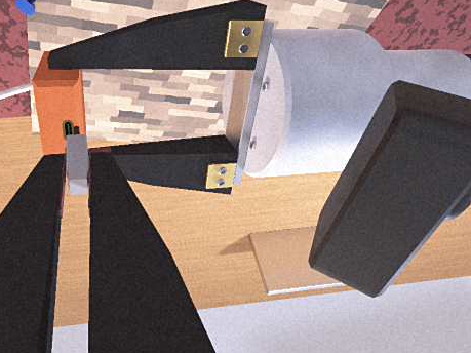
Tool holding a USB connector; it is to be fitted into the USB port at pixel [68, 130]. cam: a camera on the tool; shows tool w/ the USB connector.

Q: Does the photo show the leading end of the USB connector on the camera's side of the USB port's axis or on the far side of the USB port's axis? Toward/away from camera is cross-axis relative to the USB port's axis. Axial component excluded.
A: camera's side
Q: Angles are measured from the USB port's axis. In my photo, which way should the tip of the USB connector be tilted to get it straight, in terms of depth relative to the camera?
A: Away from the camera
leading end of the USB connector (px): (76,133)
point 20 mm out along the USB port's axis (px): (66,151)
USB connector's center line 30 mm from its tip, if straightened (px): (74,173)
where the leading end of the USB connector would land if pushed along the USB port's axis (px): (77,112)
